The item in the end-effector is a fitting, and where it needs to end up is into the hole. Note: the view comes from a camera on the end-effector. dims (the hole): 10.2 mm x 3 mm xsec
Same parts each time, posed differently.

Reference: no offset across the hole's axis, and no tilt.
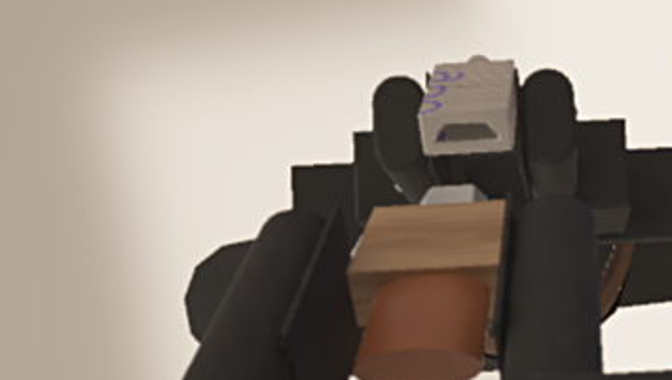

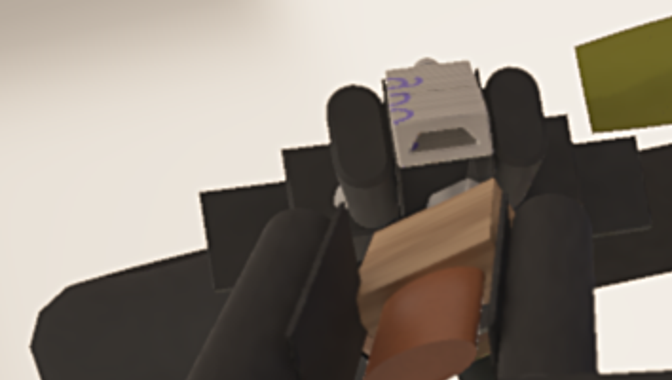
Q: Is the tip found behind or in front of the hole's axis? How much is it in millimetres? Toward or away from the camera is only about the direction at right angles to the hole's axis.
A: behind, 2.7 mm
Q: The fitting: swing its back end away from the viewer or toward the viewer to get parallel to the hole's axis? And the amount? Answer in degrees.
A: away, 2°
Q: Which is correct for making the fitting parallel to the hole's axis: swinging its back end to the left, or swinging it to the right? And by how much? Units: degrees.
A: right, 11°
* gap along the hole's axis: 12.6 mm

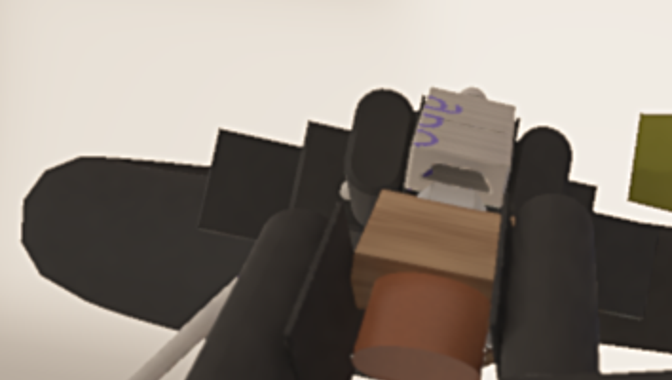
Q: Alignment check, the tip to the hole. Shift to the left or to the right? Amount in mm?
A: 0.0 mm
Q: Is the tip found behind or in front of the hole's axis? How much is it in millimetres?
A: behind, 0.2 mm
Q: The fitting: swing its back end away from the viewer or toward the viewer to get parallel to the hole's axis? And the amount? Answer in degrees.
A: 0°
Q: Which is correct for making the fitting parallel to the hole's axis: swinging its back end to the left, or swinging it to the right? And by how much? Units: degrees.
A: 0°
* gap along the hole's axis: 4.9 mm
